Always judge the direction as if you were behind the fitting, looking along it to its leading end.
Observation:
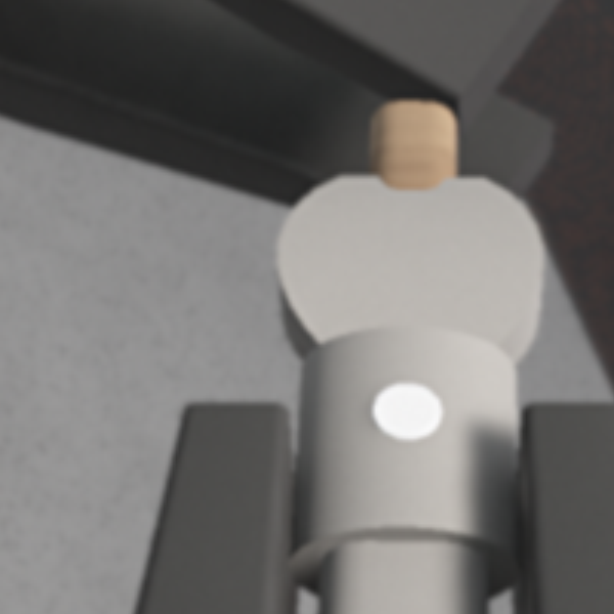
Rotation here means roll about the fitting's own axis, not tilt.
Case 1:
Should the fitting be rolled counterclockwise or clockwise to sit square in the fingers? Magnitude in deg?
0°

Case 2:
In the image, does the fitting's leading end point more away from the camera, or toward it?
Away
